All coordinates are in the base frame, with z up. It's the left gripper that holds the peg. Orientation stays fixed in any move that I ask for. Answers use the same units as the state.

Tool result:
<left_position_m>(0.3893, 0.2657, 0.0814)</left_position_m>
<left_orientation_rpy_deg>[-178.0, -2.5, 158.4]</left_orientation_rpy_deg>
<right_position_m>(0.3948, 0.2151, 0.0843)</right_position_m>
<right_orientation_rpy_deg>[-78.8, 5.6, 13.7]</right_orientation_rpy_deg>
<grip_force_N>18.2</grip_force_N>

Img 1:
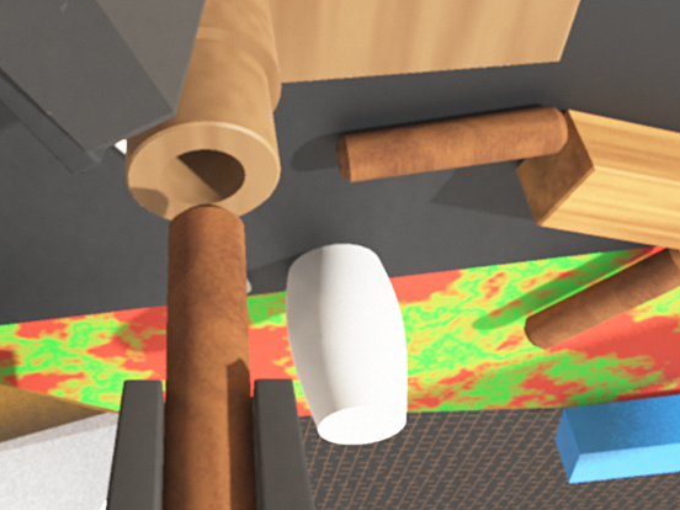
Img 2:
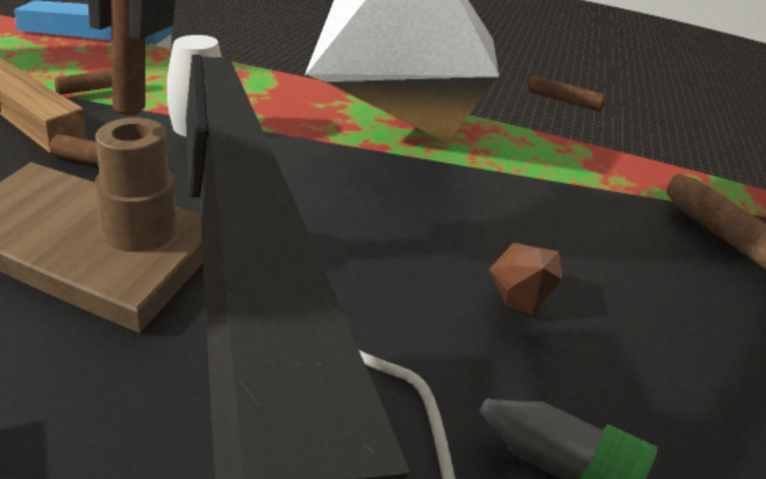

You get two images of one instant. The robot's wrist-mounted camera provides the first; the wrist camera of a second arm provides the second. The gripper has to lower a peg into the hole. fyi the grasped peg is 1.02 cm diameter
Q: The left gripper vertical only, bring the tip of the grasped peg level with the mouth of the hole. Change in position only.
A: (0.0000, 0.0000, -0.0072)
